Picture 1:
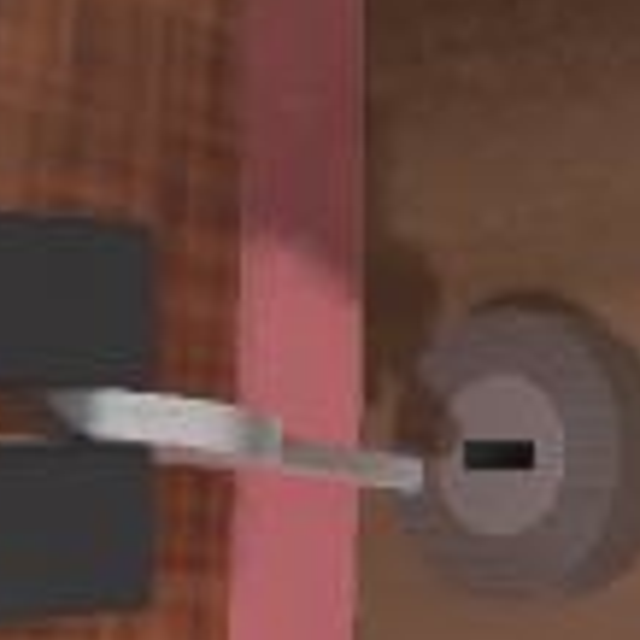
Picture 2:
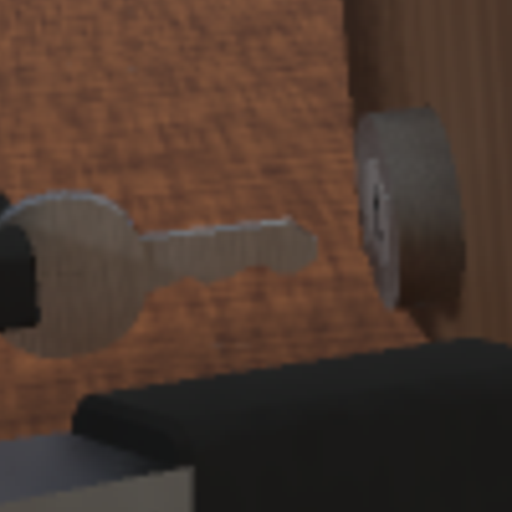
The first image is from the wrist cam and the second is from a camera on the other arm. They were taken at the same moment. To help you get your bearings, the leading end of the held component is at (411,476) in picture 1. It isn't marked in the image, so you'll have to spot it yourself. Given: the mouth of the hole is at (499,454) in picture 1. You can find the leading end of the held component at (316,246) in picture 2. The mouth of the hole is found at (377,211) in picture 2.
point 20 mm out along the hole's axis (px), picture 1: (331,443)
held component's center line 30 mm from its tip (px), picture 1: (126,427)
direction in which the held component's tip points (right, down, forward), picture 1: [0.77, 0.13, 0.63]
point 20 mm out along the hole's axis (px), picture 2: (209,234)
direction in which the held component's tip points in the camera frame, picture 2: [0.99, -0.09, 0.13]
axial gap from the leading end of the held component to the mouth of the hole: 8 mm
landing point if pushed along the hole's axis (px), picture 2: (382,236)
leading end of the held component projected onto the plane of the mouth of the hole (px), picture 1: (473,480)
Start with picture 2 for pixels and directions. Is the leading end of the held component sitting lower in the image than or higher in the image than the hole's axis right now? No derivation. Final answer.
lower
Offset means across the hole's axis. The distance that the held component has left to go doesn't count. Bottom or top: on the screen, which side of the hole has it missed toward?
bottom
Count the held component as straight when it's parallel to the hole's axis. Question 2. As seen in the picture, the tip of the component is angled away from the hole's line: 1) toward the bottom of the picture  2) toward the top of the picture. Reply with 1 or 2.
1
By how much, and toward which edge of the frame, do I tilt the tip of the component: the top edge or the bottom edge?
2° toward the top edge
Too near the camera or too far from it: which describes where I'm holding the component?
Too near the camera.
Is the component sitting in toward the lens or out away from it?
in
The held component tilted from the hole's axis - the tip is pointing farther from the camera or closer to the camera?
closer
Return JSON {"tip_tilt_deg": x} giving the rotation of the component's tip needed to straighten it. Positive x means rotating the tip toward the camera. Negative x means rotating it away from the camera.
{"tip_tilt_deg": -4}
